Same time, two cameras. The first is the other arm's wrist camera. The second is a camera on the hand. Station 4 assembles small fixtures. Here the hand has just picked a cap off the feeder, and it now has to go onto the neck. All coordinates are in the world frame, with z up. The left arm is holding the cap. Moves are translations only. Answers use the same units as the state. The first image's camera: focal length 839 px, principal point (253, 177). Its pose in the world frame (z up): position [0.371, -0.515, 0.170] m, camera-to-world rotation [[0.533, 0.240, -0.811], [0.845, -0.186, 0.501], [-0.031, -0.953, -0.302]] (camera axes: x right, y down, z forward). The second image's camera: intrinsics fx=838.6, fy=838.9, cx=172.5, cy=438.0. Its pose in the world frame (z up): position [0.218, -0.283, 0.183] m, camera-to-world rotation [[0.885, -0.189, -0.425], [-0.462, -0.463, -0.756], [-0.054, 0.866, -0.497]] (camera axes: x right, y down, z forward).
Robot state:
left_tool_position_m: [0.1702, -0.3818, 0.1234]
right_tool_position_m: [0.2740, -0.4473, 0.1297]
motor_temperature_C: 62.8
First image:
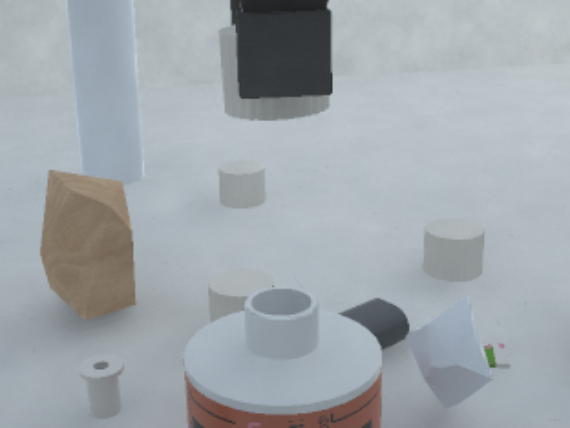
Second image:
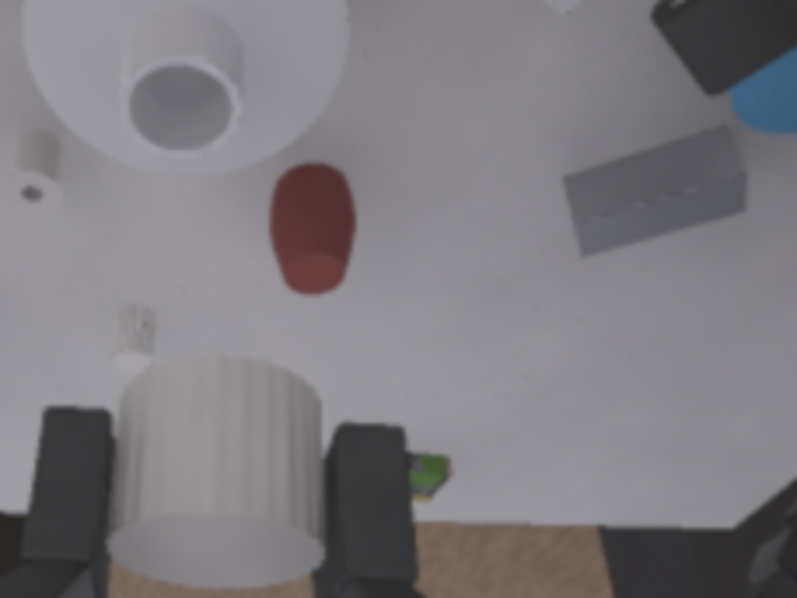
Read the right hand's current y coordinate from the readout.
-0.4473

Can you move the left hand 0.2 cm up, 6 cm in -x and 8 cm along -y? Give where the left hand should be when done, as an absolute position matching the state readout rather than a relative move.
[0.1102, -0.4618, 0.1254]

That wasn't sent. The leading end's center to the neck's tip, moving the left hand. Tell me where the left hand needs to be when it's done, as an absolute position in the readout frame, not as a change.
[0.1622, -0.3767, 0.0562]
